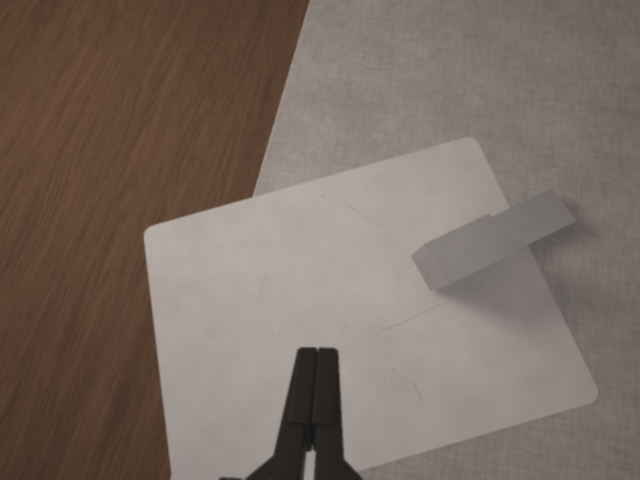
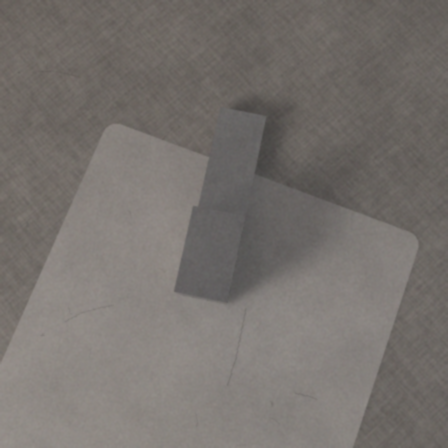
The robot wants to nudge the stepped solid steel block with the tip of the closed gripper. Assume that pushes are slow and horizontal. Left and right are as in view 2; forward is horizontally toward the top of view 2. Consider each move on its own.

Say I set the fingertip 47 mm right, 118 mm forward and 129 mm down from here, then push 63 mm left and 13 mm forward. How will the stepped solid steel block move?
It slides, and turns clockwise by about 35° (seen from above).

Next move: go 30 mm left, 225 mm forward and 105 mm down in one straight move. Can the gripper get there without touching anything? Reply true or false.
true

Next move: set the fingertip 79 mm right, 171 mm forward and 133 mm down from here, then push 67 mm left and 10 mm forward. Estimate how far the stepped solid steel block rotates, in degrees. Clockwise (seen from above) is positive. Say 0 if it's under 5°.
-30

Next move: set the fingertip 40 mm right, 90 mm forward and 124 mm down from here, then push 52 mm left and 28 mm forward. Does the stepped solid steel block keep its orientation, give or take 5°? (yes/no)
no

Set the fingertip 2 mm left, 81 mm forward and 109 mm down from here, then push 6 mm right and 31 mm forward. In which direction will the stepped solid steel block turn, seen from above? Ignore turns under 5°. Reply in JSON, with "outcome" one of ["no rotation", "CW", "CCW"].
{"outcome": "no rotation"}

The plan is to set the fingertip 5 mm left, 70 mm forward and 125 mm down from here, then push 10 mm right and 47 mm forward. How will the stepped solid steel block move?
It slides along with almost no turn.

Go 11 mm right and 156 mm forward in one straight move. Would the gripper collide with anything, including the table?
No.

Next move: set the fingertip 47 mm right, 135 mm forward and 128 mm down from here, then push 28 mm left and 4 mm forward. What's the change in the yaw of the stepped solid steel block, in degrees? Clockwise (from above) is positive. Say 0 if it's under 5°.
12

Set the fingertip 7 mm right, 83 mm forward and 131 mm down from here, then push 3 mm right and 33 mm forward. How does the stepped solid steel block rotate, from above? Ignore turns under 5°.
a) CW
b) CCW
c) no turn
c

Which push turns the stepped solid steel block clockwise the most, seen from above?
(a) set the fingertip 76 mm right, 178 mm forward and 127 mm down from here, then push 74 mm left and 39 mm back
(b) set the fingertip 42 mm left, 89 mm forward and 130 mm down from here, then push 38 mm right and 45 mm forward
(a)
